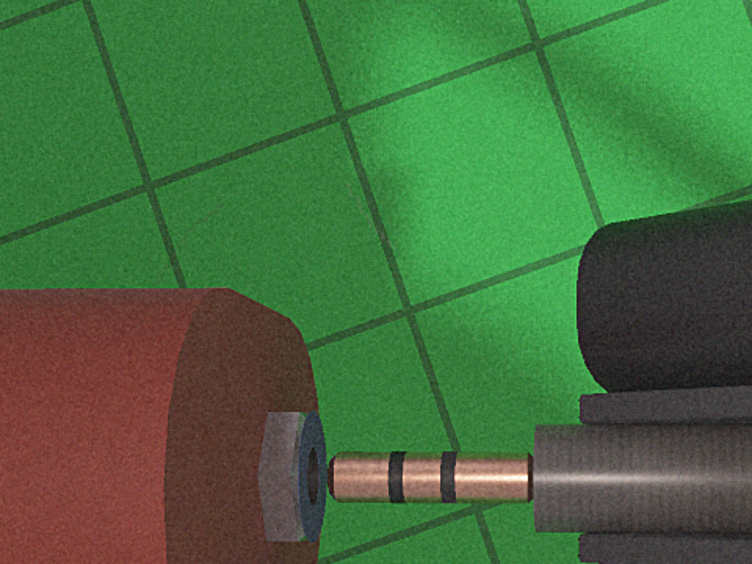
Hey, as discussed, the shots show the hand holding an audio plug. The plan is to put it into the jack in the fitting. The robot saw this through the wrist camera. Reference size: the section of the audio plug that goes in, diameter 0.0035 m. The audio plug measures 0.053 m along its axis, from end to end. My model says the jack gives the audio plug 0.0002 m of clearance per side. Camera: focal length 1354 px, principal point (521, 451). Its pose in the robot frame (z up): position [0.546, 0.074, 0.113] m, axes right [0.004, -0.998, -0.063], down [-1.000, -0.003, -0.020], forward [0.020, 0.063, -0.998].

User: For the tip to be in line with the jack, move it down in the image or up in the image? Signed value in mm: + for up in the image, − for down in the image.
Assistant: 0.0

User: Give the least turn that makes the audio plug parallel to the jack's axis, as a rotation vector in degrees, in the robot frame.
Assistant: [0, 0, 0]

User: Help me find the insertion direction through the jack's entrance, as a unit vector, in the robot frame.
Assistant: [0.00, 1.00, 0.00]

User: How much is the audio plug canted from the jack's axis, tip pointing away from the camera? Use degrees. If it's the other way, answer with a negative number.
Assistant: 0

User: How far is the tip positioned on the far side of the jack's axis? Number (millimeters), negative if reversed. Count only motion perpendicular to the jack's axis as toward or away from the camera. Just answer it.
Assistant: 0.0

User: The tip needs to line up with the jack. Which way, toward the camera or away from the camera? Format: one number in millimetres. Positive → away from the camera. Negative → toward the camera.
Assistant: 0.0

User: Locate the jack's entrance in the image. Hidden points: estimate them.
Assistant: (312, 476)

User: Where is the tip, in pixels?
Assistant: (330, 477)

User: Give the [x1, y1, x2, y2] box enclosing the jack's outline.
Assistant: [306, 447, 318, 505]

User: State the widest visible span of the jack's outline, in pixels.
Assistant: 57 px

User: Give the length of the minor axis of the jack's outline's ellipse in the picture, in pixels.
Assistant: 12 px

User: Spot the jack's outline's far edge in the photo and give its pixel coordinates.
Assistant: (318, 476)

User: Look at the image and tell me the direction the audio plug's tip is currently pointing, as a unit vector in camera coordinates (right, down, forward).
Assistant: [-1.00, 0.00, 0.06]

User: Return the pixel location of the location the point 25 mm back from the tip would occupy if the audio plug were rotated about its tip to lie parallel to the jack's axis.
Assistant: (700, 478)

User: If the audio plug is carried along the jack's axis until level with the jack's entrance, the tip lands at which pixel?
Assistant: (312, 477)
